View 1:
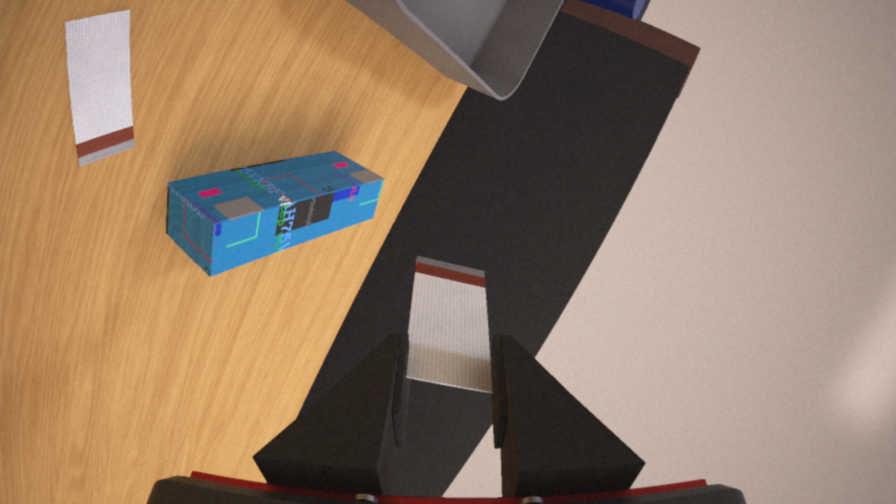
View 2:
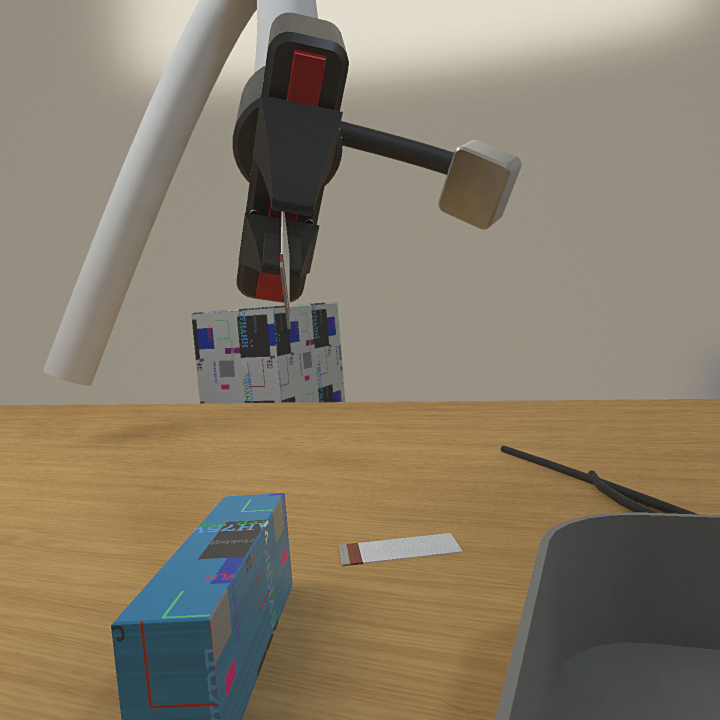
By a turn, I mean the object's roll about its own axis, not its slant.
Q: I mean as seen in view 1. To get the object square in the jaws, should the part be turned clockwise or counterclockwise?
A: counterclockwise
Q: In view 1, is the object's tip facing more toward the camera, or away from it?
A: away
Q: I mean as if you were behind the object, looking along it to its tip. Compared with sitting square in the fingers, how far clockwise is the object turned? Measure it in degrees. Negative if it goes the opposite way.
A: +14.9
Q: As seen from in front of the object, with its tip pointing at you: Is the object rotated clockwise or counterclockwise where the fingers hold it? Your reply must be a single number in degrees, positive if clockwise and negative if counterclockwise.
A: -14.9
